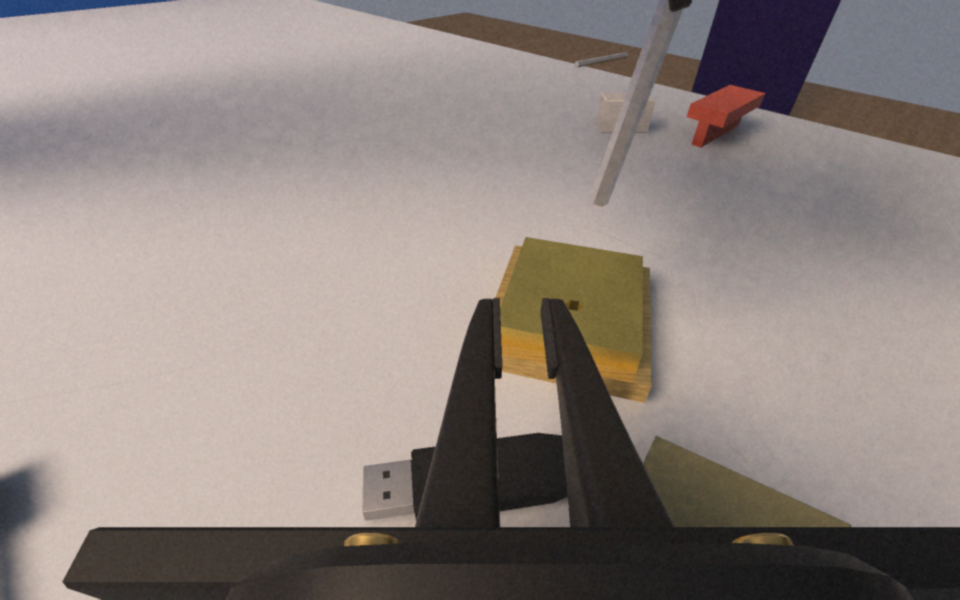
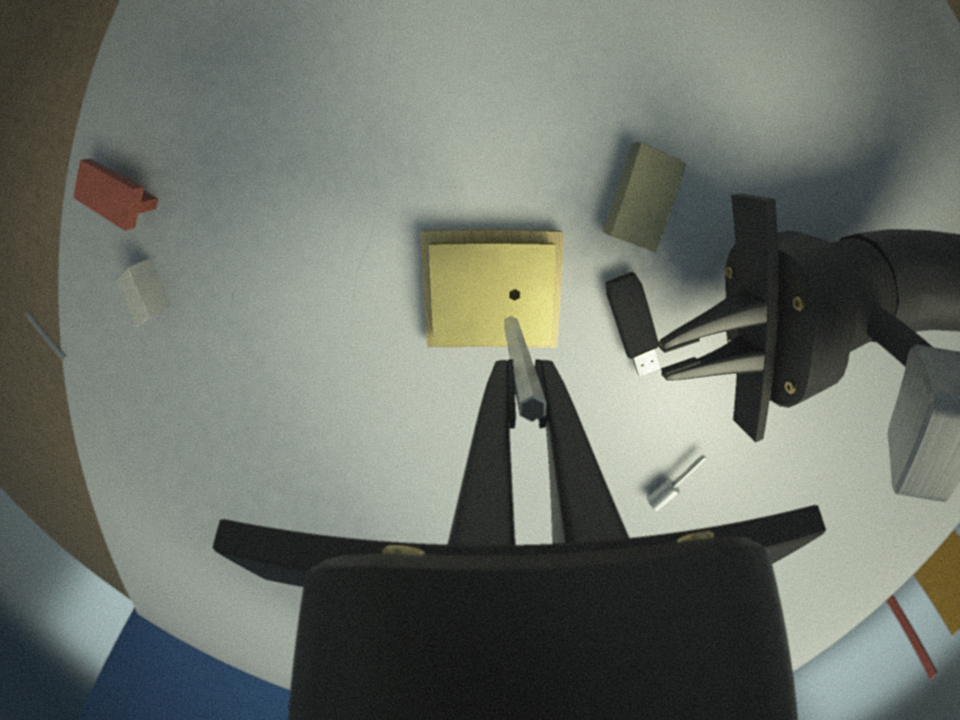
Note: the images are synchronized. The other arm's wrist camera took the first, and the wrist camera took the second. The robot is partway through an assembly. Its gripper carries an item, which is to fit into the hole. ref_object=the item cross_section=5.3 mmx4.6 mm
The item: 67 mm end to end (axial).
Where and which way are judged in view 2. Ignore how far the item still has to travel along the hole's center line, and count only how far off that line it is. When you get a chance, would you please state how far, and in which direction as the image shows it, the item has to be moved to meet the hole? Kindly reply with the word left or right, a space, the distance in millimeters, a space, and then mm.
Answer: right 3.3 mm
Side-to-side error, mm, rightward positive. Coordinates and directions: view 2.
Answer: -3.3 mm
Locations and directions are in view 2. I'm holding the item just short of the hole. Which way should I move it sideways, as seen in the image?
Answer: Right.
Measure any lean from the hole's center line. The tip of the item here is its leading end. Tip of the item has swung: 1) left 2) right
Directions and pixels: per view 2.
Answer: 1
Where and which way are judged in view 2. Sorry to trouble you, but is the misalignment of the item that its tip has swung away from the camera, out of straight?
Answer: Yes
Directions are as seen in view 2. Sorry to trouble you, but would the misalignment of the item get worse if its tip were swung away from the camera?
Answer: Yes
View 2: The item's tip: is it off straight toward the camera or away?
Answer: Away, by 7°.
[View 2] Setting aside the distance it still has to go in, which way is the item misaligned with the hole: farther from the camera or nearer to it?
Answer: Nearer
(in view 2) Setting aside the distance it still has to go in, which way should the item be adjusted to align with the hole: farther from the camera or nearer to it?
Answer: Farther
